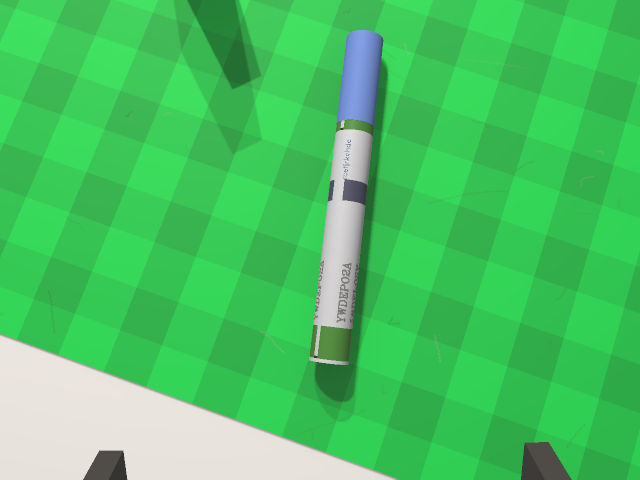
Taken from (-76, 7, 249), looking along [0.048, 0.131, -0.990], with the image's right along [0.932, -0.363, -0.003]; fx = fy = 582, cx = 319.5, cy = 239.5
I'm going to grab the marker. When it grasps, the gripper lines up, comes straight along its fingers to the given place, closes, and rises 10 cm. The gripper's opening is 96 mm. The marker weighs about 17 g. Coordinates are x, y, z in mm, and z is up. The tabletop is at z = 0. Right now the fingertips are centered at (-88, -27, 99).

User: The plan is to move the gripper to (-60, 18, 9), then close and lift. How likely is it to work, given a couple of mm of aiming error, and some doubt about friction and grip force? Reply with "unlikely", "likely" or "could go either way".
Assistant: likely

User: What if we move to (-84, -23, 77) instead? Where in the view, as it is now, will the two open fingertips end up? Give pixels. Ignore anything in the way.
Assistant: (164, 436) and (502, 429)

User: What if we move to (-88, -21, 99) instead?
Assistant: (121, 452) and (510, 444)

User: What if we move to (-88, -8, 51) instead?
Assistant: (158, 382) and (447, 377)
